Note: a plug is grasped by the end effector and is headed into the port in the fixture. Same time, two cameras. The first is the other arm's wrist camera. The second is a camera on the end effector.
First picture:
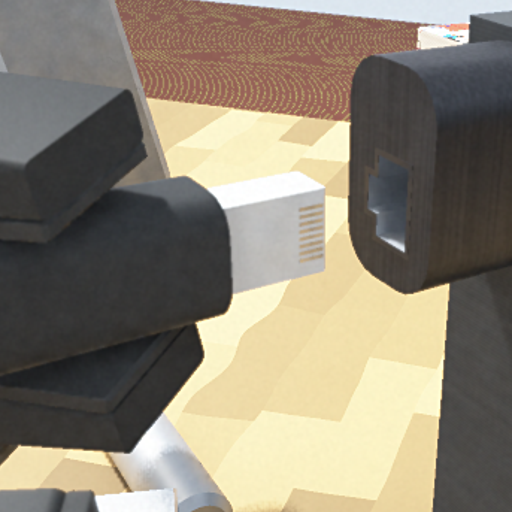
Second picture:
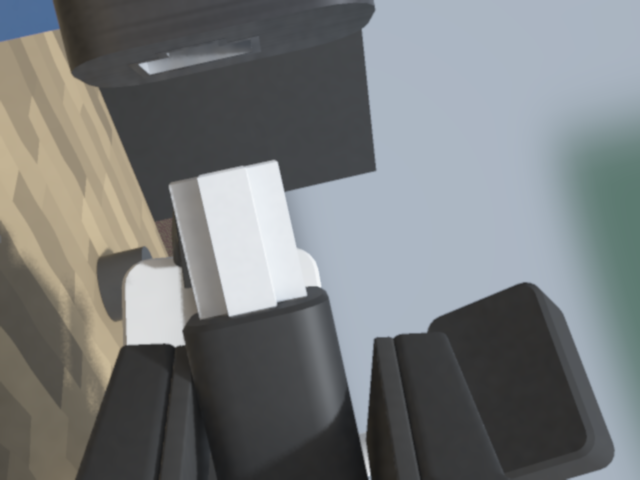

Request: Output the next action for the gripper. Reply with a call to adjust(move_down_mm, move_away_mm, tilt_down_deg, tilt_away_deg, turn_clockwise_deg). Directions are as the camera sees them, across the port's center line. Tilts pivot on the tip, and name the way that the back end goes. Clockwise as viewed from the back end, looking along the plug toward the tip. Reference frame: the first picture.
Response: adjust(0.0, -0.1, 0, -1, 0)
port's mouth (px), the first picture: (391, 203)
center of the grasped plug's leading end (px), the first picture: (312, 221)
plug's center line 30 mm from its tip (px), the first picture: (86, 272)
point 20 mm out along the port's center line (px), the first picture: (263, 232)
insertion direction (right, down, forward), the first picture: [0.80, -0.25, 0.55]
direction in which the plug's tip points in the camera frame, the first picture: [0.80, -0.25, 0.54]
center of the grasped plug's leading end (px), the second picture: (225, 172)
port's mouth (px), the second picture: (198, 57)
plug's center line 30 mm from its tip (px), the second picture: (284, 433)
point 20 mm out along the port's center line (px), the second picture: (240, 237)
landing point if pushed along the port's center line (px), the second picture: (197, 57)
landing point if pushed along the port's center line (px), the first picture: (391, 203)
